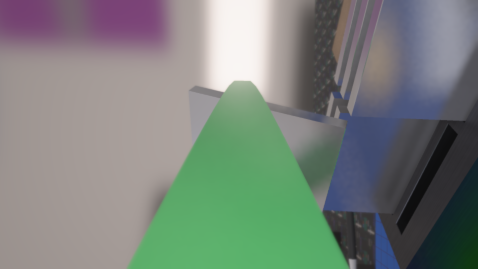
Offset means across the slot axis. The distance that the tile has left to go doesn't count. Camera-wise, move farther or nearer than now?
Farther

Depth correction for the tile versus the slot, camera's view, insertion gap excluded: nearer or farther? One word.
farther

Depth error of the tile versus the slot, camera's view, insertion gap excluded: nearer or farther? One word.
nearer

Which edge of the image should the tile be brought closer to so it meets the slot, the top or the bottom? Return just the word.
top

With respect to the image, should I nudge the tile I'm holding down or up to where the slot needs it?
up

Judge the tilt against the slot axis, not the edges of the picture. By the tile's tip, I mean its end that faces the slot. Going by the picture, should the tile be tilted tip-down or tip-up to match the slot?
tip-up

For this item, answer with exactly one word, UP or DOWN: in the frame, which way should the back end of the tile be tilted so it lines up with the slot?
DOWN

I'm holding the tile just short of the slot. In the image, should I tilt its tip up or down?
Up

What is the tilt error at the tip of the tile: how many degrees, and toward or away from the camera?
14.9° toward the camera
